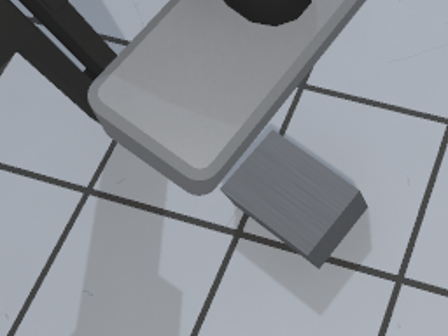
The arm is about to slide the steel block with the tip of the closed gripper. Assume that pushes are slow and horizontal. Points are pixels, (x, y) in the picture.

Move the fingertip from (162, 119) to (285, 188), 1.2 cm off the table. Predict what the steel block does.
It slides along with almost no turn.
